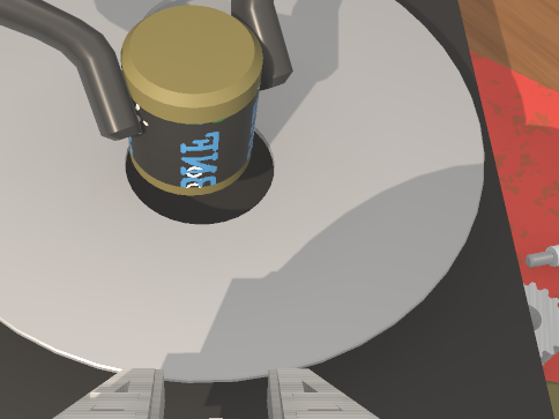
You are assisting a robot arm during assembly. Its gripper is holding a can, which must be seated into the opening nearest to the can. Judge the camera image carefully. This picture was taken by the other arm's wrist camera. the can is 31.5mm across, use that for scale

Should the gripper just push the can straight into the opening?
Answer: Yes. It's lined up and straight, so slide it straight in.
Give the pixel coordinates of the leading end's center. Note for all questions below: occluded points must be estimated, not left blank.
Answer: [190, 151]
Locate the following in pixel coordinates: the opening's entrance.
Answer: [200, 162]
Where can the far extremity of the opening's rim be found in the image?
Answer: [201, 106]
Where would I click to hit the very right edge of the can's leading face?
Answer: [243, 153]
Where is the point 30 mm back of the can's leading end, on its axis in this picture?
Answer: [191, 65]
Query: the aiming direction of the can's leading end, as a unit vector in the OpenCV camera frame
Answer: [-0.04, 0.51, 0.86]
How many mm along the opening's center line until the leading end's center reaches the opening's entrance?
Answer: 1.5 mm
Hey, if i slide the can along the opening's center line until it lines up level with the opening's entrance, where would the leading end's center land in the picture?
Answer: [190, 154]
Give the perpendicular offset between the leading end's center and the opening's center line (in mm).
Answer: 3.5 mm
